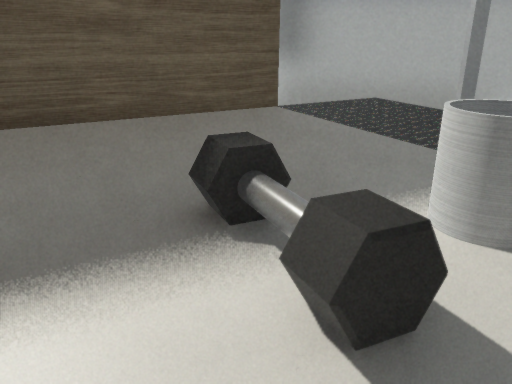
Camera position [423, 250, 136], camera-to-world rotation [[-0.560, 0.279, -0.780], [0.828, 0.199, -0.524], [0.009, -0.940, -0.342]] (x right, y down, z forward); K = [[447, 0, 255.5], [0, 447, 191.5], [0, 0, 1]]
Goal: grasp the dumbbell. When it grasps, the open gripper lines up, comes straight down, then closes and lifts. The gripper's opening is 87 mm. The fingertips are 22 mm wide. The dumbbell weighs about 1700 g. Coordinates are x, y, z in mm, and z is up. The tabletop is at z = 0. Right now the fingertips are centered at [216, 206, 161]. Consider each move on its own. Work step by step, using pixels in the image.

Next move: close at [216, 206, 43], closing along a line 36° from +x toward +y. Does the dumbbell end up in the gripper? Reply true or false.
Open fingertips: [389, 202] and [459, 283]
Their height above the table: 43 mm
Way in: clear.
The fingers overlap it by 16 mm from their tips.
They meet a corner or a slope.
That's too steep for friction to hold.
Answer: false

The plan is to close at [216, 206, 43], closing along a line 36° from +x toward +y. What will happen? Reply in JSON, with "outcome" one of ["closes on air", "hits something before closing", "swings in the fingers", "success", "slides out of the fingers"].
Open fingertips: [389, 202] and [460, 283]
Their height above the table: 43 mm
Way in: clear.
The fingers overlap it by 16 mm from their tips.
They meet a corner or a slope.
That's too steep for friction to hold.
Answer: {"outcome": "slides out of the fingers"}
